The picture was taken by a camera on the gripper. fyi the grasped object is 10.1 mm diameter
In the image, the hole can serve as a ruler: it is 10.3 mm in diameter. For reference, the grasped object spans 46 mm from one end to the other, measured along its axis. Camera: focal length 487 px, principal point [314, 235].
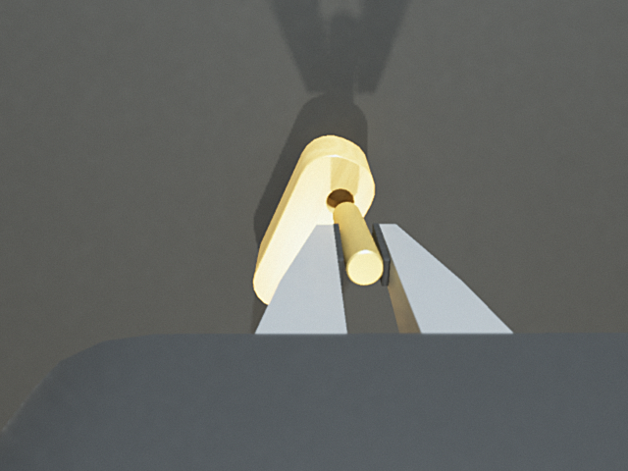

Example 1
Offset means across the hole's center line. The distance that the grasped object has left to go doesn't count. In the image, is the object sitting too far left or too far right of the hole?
Right

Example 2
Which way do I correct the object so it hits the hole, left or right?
left

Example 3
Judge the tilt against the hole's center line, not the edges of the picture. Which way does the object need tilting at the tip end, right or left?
Right

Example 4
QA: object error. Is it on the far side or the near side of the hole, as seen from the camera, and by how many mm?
Far side, 1.2 mm

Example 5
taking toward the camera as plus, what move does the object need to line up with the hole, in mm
+1.2 mm

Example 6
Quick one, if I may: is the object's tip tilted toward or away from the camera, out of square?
Away

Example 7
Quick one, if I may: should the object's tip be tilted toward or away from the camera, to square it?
Toward
